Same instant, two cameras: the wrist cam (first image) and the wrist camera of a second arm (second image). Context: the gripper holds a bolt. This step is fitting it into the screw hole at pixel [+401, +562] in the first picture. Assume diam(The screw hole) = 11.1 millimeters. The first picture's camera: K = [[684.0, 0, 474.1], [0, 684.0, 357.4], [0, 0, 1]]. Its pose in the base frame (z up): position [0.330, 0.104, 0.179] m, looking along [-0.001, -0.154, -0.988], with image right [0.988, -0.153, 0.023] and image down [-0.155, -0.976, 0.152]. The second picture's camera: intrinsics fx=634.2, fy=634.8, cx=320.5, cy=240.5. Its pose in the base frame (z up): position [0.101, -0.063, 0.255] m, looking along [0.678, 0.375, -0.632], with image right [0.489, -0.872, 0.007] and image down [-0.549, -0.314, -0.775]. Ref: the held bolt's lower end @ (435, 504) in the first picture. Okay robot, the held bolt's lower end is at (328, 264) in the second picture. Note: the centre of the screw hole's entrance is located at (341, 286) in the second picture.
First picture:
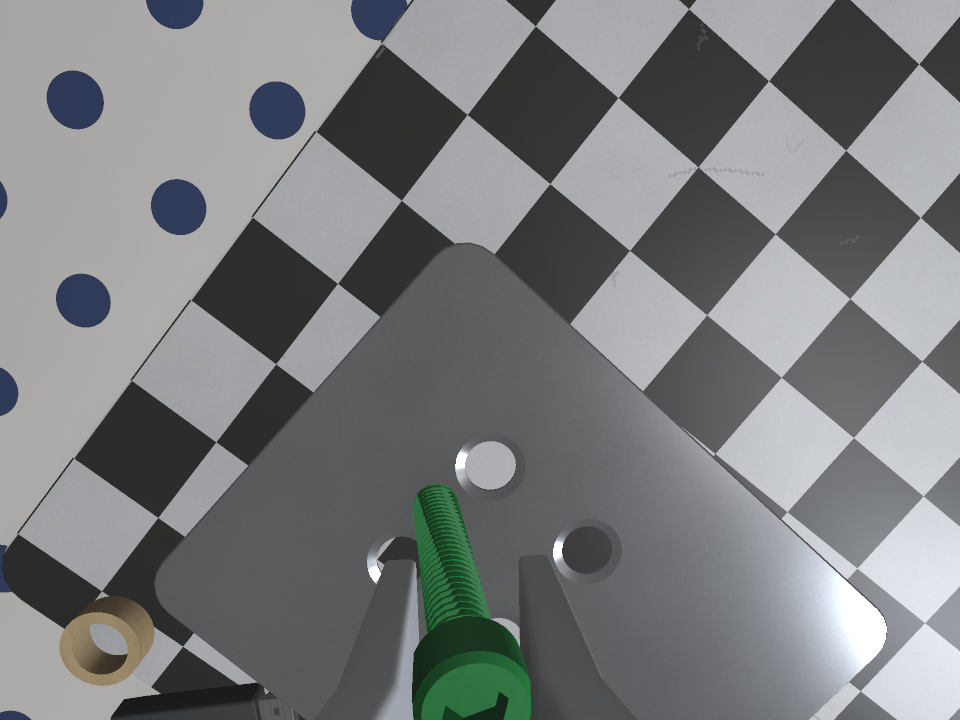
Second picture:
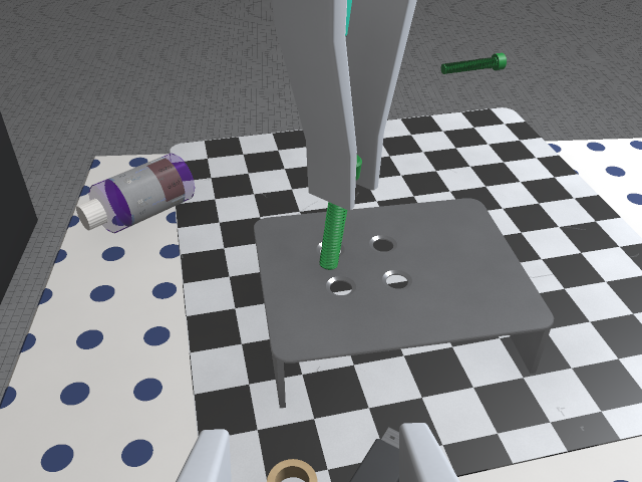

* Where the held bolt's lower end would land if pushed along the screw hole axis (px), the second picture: (328, 266)
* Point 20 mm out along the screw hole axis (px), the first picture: (392, 609)
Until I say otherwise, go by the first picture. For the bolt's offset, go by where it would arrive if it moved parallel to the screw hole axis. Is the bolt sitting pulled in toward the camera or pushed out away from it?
Pulled in toward the camera, 14.8 mm.
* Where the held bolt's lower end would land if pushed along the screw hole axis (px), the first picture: (435, 501)
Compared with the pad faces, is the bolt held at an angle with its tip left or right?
Left
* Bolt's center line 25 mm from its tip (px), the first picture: (446, 562)
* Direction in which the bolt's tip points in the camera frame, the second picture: [-0.12, 0.80, 0.59]
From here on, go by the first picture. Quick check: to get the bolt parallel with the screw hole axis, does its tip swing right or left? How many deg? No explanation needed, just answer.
7 deg right
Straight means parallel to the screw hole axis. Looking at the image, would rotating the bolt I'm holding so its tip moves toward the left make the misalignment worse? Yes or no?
Yes
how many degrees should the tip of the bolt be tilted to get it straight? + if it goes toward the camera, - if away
-2°
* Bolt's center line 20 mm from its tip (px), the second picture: (333, 232)
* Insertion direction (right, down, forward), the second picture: [-0.01, 0.77, 0.63]
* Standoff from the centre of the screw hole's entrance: 1.7 mm
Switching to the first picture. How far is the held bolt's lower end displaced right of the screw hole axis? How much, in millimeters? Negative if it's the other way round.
5.5
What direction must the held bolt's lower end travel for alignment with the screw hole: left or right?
Left
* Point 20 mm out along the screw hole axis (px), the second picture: (342, 255)
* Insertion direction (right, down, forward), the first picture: [-0.02, -0.15, 0.99]
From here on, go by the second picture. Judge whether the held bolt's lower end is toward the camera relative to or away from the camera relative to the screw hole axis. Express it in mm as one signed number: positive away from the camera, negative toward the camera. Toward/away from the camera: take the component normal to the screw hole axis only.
14.3
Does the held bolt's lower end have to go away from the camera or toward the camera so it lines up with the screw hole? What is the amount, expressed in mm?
14.3 mm toward
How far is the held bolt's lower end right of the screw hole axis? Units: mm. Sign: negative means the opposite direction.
-6.7
